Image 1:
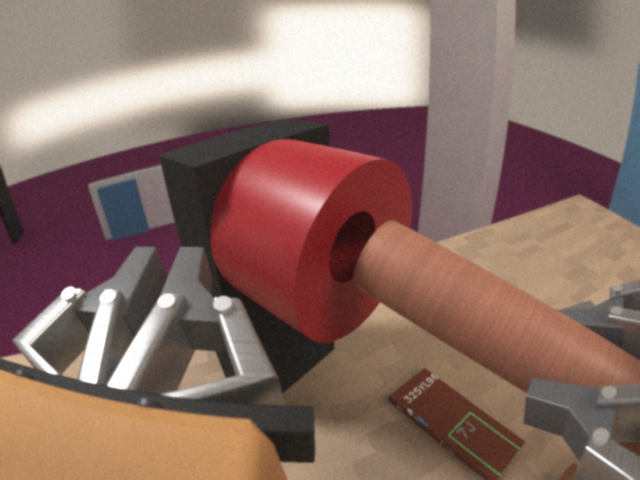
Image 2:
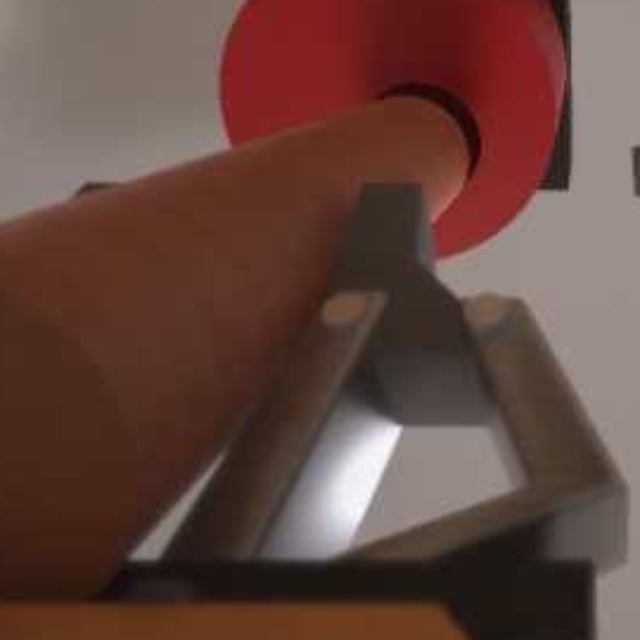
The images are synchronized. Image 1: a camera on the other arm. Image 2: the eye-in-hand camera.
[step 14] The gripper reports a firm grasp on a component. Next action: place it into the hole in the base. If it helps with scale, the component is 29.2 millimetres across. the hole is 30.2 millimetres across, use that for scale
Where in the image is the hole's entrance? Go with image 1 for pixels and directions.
(354, 247)
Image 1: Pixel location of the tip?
(377, 254)
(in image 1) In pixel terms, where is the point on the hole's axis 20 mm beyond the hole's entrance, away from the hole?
(397, 265)
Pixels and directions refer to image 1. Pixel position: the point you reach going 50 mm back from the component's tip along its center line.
(493, 322)
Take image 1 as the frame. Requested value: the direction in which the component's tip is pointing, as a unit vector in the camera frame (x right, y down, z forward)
[-0.74, -0.45, 0.50]
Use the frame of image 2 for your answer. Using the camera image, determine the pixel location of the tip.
(407, 157)
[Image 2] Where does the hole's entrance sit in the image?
(420, 142)
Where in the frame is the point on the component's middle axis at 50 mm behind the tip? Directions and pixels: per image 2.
(330, 207)
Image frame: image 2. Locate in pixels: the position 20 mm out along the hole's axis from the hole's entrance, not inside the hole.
(400, 169)
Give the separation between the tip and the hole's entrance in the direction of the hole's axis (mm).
10.4 mm
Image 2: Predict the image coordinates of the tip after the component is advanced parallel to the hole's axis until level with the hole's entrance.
(417, 144)
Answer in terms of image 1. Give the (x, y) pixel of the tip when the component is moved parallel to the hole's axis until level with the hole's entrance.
(355, 245)
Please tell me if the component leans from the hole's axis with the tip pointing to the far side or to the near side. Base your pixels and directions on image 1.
Near side
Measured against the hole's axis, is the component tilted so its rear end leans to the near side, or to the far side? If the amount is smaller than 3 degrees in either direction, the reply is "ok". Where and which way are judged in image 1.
Far side
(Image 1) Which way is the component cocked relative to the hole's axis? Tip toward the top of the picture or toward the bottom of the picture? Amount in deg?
Up, 7 degrees
